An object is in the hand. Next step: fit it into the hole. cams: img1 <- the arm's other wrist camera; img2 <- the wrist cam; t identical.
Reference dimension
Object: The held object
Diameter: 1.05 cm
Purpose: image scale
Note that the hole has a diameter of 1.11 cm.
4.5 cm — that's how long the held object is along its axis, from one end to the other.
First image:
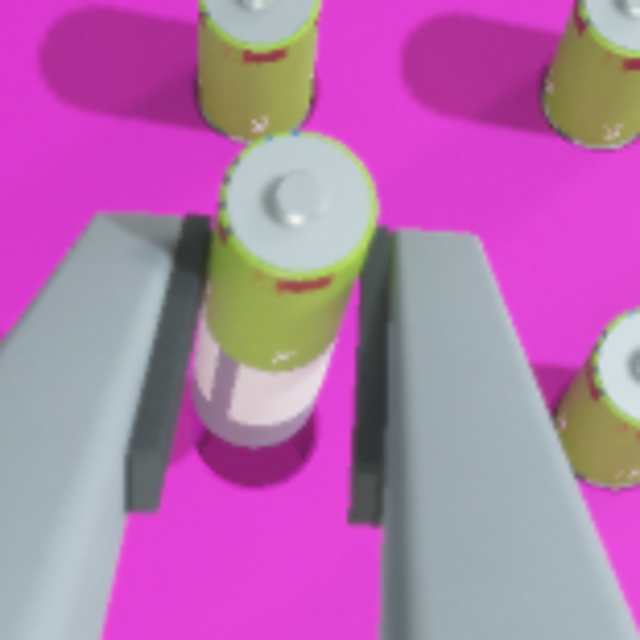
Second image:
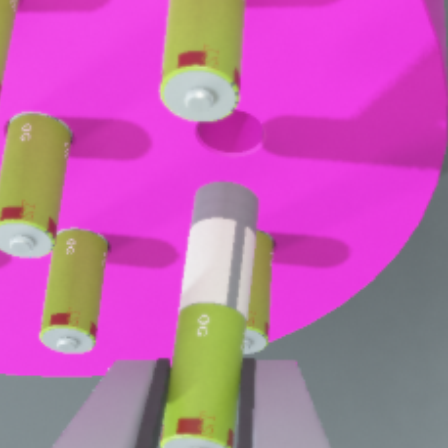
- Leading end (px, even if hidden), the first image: [253, 387]
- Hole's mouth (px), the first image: [253, 425]
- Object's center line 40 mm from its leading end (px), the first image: [293, 223]
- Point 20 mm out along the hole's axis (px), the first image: [257, 367]
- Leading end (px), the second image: [227, 199]
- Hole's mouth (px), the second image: [230, 133]
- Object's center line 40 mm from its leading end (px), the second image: [199, 426]
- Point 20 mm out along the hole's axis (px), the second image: [224, 232]
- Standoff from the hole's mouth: 13.4 mm
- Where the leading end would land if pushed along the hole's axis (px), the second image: [231, 133]
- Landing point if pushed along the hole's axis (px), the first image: [251, 425]

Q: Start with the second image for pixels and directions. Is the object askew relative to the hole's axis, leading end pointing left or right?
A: Right

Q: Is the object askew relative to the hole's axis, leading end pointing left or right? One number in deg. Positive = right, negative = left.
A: 3

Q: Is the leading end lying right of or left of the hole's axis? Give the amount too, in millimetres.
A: Right, 0.2 mm

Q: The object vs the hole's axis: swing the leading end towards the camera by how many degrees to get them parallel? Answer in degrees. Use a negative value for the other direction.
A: -2

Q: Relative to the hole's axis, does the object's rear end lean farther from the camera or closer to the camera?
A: Farther

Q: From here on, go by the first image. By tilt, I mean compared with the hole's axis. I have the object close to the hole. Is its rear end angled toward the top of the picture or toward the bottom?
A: Top
